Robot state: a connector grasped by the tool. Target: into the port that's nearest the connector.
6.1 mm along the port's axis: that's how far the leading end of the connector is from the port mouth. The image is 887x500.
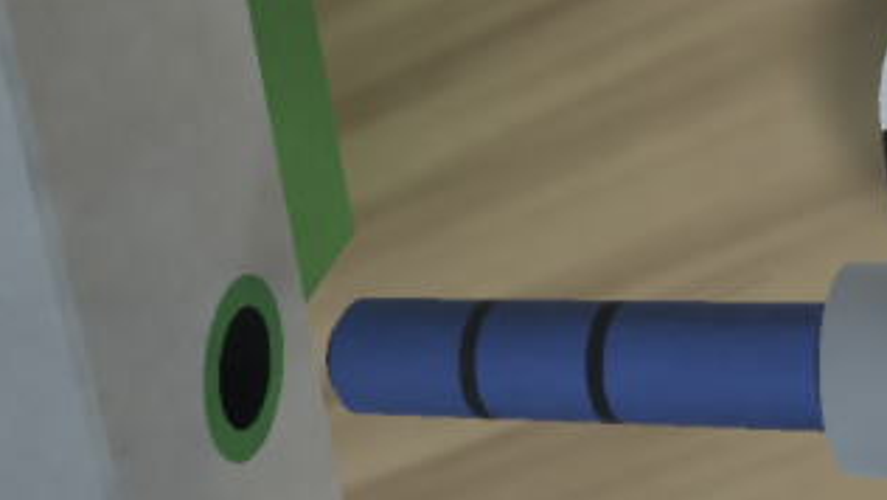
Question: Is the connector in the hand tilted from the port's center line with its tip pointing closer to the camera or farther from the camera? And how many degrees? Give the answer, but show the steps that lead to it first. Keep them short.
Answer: If it were straight, the connector would be seen about 68° from end-on
It's seen about 57° from end-on
Its tail end leans 68 - 57 = 11° closer to the camera, so its tip points farther from the camera
Final answer: 11° farther
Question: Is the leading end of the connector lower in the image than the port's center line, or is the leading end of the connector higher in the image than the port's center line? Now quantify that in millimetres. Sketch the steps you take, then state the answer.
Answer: Tip at x=348, y=355, port at x=244, y=367
Gap along the axis ≈ 6.1 mm
Pushed straight in, it lands at x=248, y=353
Its miss has a component of 14.4 px up in the image
Scale that way ≈ 18.15 px/mm
Offset = 14.4 / 18.15 = 0.8 mm
Final answer: 0.8 mm higher
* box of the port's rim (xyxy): [217, 305, 270, 431]
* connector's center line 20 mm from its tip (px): x=672, y=363
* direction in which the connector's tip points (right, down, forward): [-0.91, 0.08, 0.41]
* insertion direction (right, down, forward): [-0.97, 0.04, 0.24]
